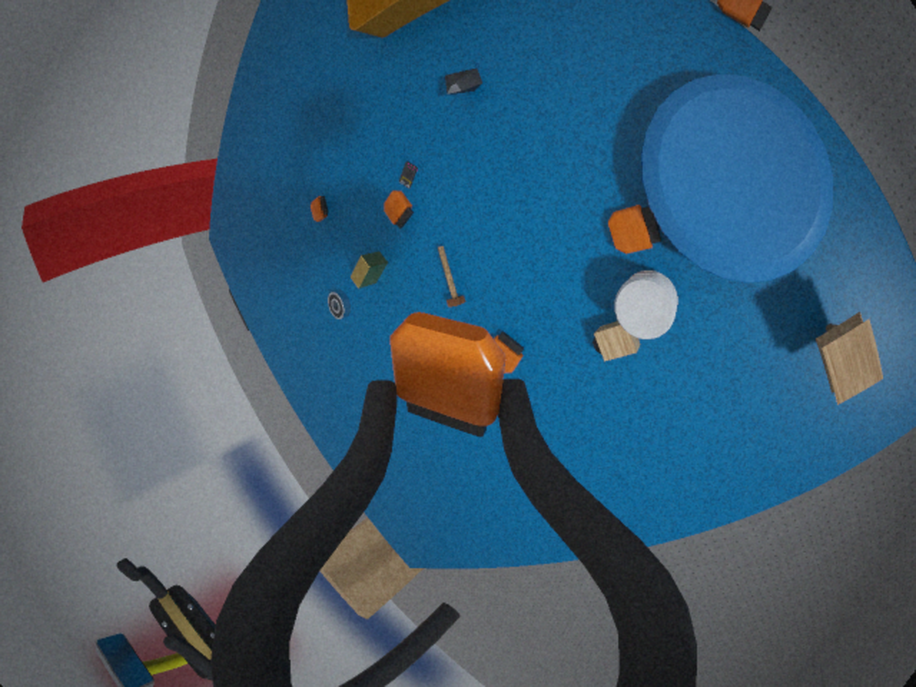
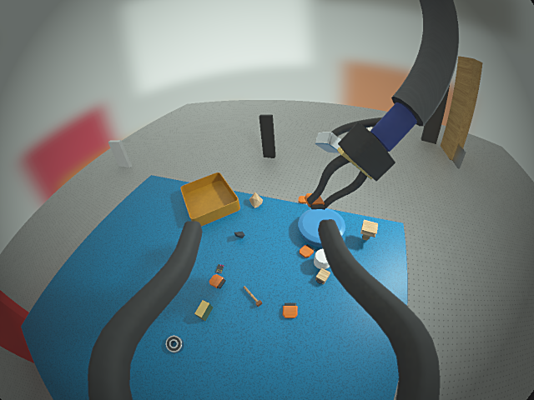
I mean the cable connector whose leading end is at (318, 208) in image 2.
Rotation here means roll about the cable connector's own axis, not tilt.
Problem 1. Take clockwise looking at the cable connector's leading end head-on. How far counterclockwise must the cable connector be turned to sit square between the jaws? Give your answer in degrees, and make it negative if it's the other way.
-26
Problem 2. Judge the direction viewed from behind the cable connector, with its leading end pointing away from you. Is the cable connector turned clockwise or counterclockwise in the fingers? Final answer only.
clockwise
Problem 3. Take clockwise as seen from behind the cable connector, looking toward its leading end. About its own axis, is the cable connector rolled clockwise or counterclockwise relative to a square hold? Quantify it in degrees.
clockwise, 26°
